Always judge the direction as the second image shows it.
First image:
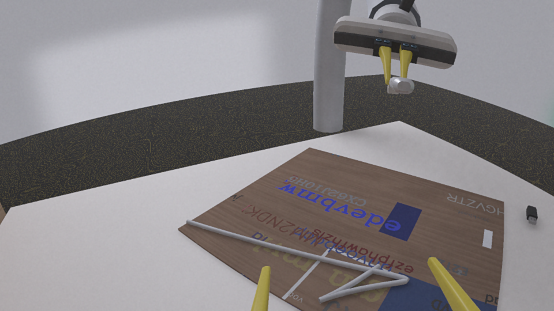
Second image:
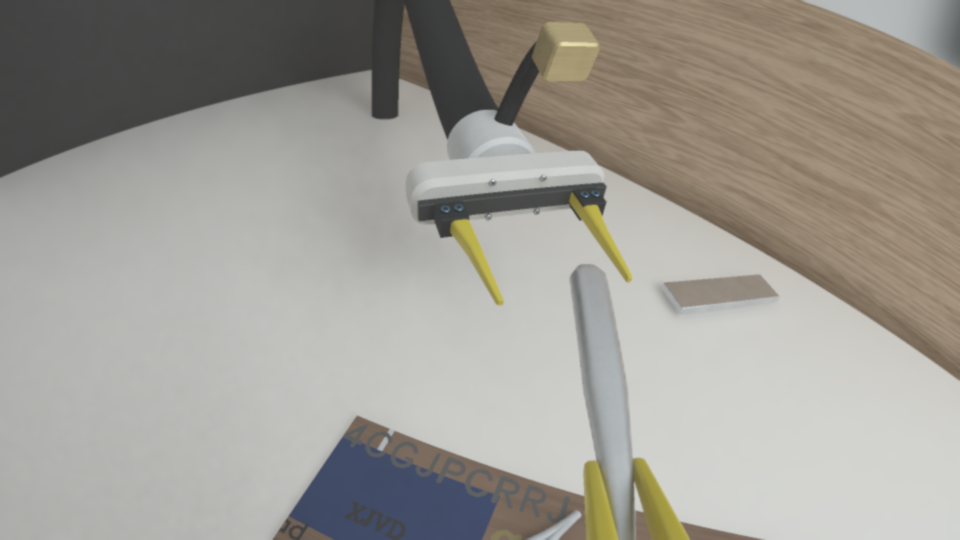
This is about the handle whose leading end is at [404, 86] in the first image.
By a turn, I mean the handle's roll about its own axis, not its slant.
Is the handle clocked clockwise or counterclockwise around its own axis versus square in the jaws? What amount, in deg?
Clockwise, 6°
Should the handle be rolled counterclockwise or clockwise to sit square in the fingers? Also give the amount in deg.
Counterclockwise, 6°
